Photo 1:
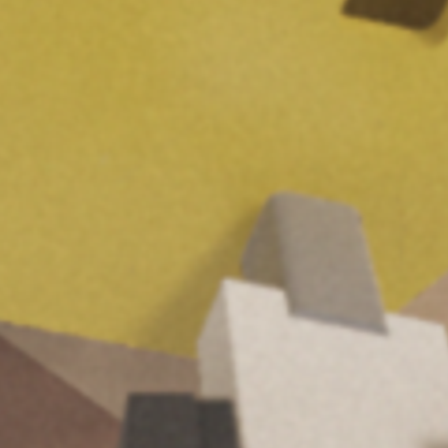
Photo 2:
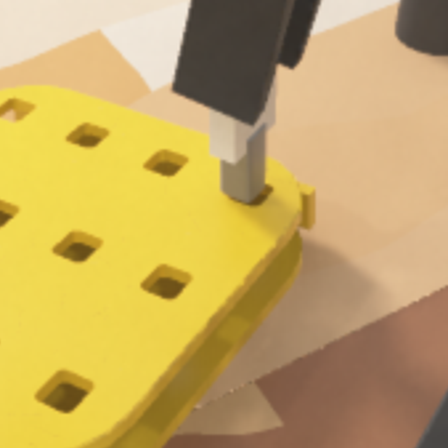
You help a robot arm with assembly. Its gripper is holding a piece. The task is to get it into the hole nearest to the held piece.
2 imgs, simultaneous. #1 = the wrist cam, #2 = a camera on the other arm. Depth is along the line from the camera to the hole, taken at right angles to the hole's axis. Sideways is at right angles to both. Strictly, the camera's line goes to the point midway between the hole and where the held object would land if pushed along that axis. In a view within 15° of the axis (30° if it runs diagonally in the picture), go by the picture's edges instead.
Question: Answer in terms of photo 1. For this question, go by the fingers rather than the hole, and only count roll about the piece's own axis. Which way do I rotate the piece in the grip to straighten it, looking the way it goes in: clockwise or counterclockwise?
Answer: counterclockwise
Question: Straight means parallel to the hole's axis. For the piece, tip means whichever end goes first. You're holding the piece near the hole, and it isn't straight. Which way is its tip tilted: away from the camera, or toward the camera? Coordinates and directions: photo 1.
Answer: toward
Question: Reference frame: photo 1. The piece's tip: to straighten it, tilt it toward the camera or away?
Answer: Away, by 2°.
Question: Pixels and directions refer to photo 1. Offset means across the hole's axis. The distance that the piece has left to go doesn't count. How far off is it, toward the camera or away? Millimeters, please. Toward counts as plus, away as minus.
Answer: +1.5 mm
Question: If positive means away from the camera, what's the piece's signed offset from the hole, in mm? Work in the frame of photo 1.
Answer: -1.5 mm
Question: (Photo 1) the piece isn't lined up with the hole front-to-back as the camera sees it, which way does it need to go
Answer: back, away from the camera
